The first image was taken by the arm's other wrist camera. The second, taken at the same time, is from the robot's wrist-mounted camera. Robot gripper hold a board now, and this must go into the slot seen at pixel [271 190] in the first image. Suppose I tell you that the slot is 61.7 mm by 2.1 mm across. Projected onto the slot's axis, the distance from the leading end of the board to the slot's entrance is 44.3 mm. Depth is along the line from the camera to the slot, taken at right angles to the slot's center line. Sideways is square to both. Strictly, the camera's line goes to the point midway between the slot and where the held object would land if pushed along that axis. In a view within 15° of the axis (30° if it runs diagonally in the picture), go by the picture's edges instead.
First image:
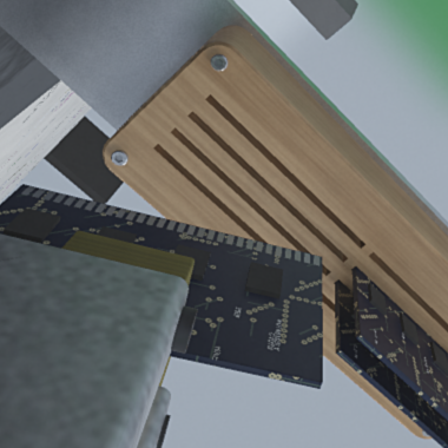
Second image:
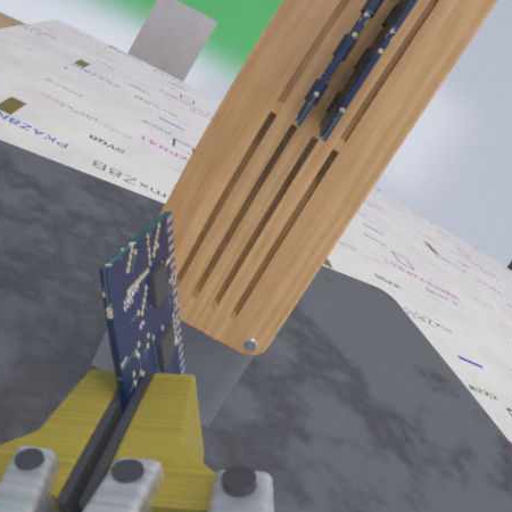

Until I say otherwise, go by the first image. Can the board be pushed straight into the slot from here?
Not yet. Twist the board 31° clockwise, as seen from its tail end. Shift the board 18.6 mm right and 8.0 mm to the far side. Then slide it straight in.
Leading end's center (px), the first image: [176, 224]
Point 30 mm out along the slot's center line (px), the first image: [259, 246]
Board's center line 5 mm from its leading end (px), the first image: [170, 236]
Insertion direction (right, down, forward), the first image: [-0.01, -0.35, 0.94]
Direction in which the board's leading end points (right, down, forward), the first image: [-0.02, -0.33, 0.94]
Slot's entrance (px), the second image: [240, 215]
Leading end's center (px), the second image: [179, 340]
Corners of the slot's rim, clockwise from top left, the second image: [290, 125], [296, 129], [197, 297], [191, 294]
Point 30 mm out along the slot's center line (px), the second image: [223, 247]
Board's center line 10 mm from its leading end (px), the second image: [168, 361]
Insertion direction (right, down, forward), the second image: [-0.01, -0.35, 0.94]
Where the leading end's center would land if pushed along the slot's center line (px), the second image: [213, 273]
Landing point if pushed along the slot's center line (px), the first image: [215, 144]
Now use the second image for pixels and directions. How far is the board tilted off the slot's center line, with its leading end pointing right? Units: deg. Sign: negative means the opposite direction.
1
